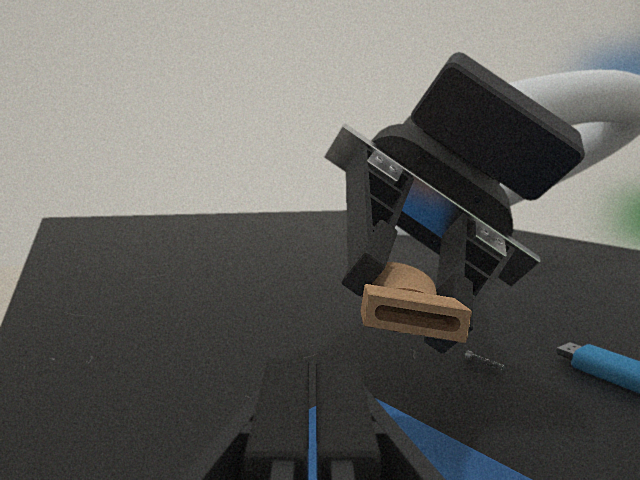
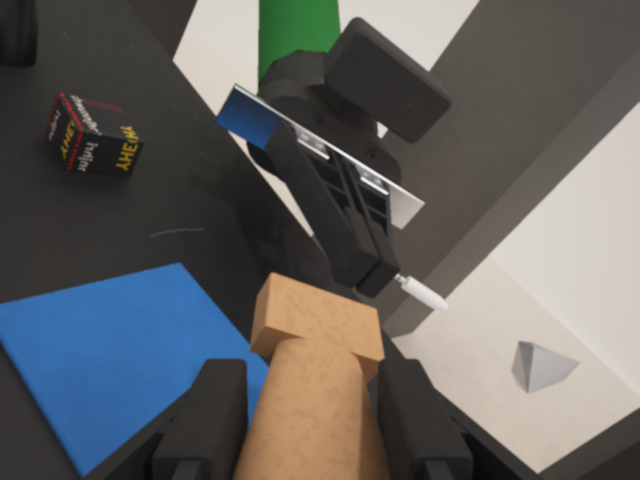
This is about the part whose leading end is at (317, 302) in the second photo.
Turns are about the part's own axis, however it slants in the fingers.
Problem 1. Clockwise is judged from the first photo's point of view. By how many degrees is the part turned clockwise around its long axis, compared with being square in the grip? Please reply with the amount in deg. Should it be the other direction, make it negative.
-26
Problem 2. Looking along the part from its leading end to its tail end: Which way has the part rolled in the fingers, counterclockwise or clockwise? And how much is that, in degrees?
Counterclockwise, 26°
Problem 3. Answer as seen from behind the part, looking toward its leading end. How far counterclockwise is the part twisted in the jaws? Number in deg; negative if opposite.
-26
